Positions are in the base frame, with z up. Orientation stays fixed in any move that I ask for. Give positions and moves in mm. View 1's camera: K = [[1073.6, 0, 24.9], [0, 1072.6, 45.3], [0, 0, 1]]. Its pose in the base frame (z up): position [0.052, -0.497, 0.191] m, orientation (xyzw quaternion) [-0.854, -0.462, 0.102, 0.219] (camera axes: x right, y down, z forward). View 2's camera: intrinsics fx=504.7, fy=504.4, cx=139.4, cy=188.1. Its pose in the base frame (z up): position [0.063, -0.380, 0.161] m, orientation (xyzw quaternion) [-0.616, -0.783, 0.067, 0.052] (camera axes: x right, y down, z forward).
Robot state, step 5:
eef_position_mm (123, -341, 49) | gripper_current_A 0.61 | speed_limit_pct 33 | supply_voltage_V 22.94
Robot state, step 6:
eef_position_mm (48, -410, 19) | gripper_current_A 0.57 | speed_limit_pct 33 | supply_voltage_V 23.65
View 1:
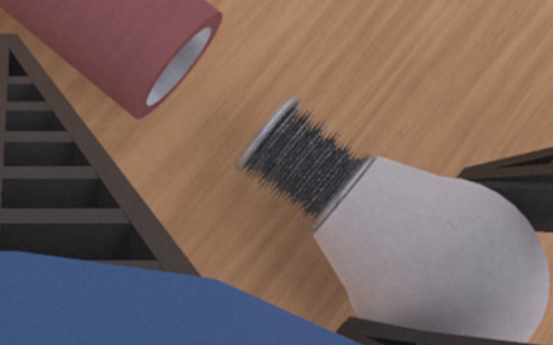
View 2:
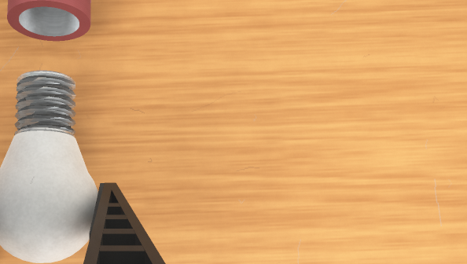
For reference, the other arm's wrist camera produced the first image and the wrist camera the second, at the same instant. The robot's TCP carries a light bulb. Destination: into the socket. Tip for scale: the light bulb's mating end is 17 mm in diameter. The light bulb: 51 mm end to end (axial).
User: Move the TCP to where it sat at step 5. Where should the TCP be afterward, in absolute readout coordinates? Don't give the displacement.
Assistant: (123, -341, 49)
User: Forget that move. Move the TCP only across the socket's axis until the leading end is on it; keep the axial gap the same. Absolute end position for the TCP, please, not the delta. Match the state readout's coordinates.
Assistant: (48, -410, 18)
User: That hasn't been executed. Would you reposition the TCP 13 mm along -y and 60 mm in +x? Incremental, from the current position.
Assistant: (60, -13, 0)
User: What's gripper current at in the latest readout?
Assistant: 0.57 A
